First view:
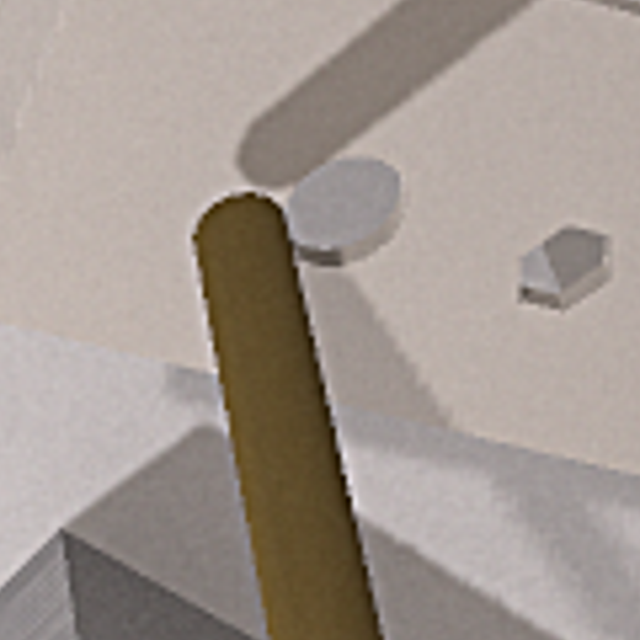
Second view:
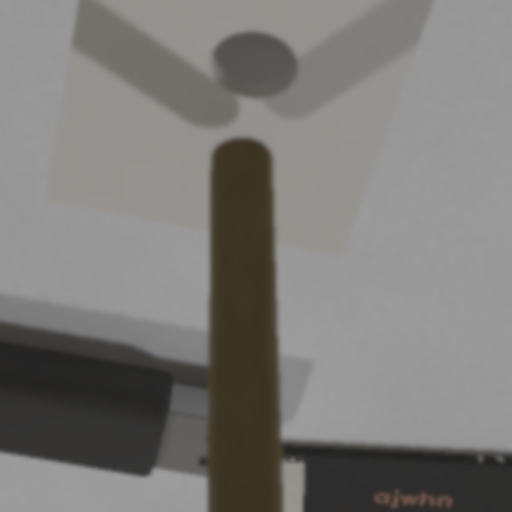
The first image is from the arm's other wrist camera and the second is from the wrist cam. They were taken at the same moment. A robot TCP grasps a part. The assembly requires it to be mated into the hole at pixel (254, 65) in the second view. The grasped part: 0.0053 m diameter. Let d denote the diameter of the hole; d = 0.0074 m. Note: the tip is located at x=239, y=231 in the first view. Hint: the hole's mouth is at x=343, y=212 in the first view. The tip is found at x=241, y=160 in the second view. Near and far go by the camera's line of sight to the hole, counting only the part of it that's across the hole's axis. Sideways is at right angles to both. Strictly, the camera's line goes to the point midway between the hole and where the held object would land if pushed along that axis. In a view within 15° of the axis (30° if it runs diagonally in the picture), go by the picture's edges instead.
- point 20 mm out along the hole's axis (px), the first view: x=409, y=412
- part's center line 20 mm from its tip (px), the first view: x=288, y=465
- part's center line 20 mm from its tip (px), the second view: x=243, y=341
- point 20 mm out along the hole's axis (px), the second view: x=234, y=239
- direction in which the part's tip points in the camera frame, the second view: [-0.03, -0.66, 0.75]
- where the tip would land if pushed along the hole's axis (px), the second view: x=245, y=127
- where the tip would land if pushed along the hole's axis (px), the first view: x=229, y=194
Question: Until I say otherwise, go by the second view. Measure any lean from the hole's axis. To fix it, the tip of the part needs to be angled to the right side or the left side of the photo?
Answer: It needs to be angled to the right side.
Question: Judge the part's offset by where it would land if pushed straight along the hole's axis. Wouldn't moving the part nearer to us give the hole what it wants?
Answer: Yes
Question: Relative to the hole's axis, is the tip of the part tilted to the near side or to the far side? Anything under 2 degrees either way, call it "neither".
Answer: neither
